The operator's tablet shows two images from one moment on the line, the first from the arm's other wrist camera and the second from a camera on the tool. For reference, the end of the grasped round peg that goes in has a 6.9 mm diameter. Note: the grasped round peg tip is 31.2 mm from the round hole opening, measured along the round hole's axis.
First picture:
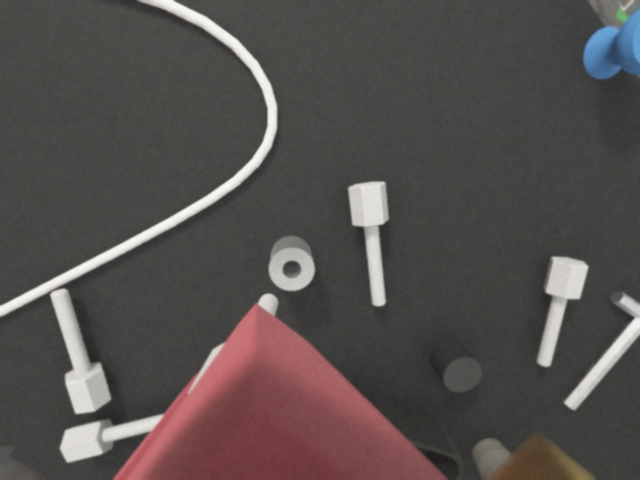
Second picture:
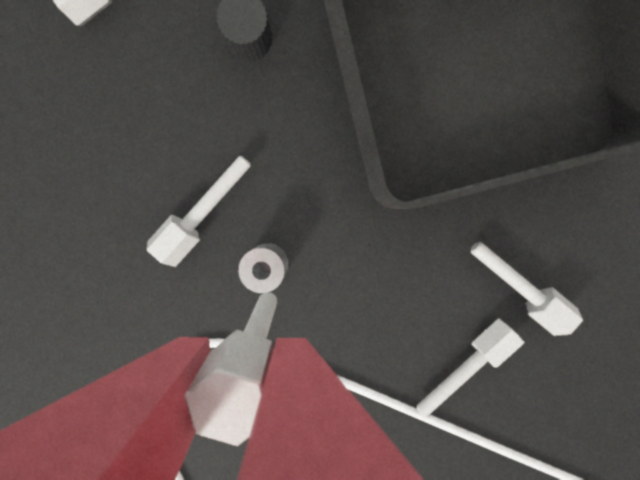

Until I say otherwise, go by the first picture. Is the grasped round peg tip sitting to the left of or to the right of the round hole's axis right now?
Left
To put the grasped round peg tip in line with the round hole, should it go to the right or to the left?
Right
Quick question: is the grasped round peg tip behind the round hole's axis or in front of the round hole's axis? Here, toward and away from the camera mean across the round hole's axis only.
Behind
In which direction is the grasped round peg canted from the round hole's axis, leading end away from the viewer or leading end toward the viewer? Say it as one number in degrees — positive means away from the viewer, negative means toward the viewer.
3
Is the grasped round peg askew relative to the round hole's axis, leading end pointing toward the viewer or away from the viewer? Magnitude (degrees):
Away, 3 degrees
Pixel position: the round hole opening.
(291, 269)
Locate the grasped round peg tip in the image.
(268, 302)
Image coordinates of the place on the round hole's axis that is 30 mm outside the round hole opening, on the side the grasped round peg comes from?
(292, 294)
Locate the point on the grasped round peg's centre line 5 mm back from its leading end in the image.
(267, 307)
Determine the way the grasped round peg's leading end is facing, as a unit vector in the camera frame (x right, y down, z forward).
[-0.02, -0.21, 0.98]
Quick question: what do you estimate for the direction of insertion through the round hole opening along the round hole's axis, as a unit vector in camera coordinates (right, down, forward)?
[-0.10, -0.26, 0.96]
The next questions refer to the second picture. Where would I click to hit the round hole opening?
(261, 270)
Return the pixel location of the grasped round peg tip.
(268, 300)
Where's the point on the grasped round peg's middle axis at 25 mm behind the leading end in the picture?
(257, 328)
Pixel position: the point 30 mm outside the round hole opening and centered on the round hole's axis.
(248, 284)
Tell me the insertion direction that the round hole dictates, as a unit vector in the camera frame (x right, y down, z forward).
[-0.02, -0.11, 0.99]
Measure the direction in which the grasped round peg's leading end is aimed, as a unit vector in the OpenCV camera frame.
[-0.02, -0.21, 0.98]
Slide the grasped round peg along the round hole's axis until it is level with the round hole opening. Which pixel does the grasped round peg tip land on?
(277, 283)
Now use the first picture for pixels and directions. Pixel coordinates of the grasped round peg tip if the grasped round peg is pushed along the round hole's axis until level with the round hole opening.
(272, 274)
